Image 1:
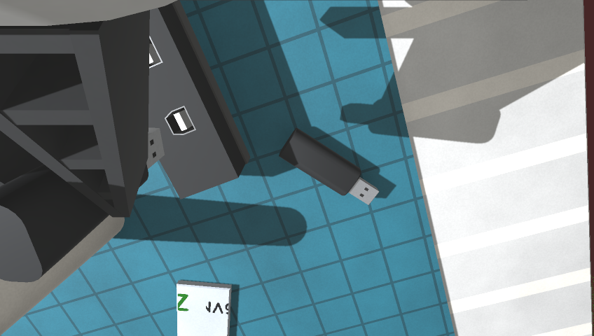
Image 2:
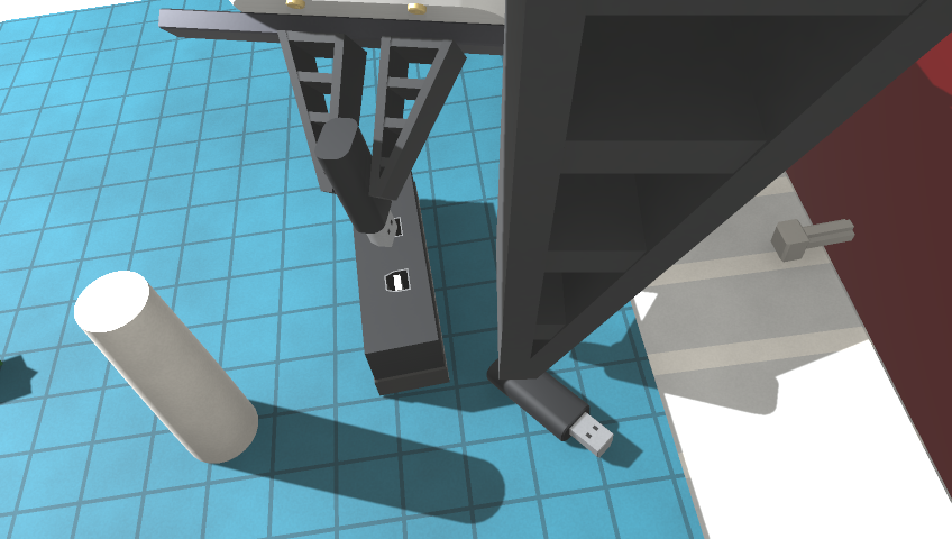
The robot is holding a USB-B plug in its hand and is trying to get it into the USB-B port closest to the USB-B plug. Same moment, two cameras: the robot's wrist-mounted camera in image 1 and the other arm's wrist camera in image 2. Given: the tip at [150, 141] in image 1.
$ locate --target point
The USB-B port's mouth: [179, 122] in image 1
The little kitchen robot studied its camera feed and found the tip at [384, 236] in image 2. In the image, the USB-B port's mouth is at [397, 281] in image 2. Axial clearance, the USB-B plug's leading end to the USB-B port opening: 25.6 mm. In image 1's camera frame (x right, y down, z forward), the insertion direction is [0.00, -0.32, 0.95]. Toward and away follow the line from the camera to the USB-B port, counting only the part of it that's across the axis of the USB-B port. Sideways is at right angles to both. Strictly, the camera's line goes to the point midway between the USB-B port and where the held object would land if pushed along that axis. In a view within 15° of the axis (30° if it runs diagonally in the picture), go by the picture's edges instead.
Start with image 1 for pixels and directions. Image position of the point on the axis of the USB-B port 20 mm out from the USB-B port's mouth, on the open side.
[156, 134]
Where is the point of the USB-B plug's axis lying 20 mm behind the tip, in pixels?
[107, 170]
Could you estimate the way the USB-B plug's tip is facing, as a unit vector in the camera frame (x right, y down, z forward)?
[0.06, -0.41, 0.91]
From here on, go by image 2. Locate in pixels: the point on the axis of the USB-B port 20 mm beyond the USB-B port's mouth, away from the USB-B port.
[386, 245]
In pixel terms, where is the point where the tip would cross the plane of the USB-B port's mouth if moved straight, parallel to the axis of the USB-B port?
[397, 282]
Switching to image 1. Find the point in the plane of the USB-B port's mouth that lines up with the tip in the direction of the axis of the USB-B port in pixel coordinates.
[180, 124]
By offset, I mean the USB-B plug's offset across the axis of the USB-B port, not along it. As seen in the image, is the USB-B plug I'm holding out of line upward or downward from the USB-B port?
downward
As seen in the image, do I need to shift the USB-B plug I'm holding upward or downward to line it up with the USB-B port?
upward
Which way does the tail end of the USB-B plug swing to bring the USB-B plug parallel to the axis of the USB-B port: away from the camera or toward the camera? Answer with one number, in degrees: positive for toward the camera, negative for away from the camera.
+6.0
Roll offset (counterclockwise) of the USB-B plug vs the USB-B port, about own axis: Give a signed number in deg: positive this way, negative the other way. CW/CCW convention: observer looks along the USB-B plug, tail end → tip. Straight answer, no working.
-21.2
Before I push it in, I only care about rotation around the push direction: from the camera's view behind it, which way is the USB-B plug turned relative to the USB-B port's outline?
Clockwise
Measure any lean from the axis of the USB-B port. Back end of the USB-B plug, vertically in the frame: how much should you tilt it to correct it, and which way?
3.5°, up
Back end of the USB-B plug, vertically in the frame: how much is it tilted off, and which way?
3.5°, down
